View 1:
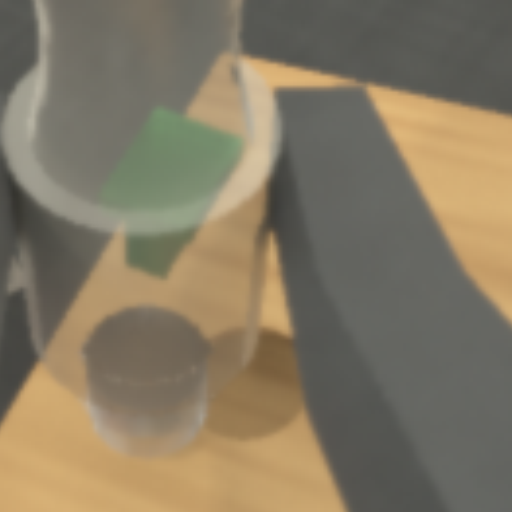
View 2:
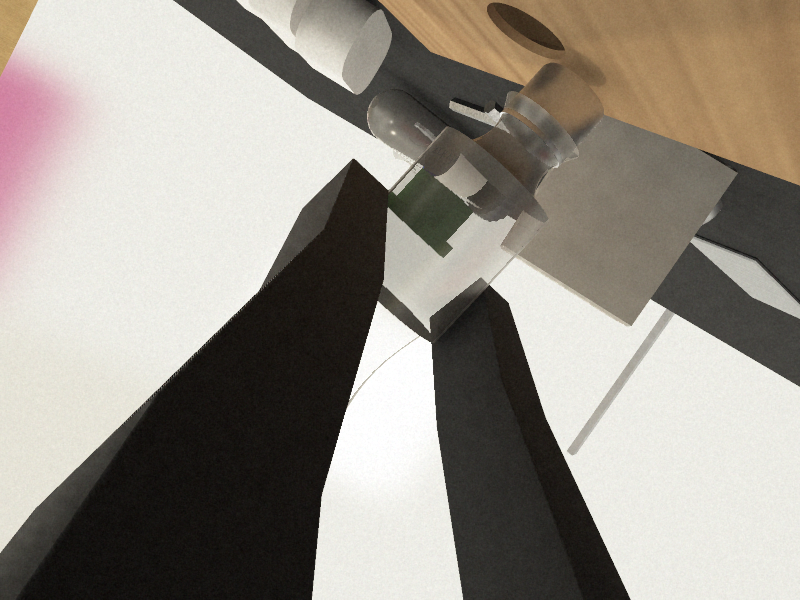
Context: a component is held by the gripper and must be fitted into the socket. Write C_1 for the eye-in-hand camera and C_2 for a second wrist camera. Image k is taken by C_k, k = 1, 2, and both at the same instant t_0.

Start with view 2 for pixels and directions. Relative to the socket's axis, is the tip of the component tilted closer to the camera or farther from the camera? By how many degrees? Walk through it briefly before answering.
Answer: If it were straight, the component would be seen about 74° from end-on
It's seen about 72° from end-on
Its back end leans 74 - 72 = 2° closer to the camera, so its tip points farther from the camera
So: 2 degrees farther
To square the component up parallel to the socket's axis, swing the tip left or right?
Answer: Left
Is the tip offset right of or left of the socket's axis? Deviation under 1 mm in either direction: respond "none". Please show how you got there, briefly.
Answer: Tip at x=574, y=90, socket at x=525, y=31
Gap along the axis ≈ 3.3 mm
Pushed straight in, it lands at x=586, y=71
Its miss has a component of 72.9 px right
Scale that way ≈ 6.54 px/mm
Offset = 72.9 / 6.54 = 11.1 mm
So: Right
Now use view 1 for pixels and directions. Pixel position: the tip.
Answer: x=147, y=408
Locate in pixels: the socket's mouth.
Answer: x=247, y=381
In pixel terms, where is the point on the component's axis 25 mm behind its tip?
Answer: x=144, y=266
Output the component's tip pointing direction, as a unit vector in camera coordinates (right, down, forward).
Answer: [0.02, 0.63, 0.78]
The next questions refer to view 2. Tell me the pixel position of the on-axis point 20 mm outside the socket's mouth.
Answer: x=454, y=145
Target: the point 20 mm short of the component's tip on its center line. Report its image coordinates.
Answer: x=485, y=187
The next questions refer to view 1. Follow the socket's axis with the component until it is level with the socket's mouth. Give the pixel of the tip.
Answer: x=153, y=423
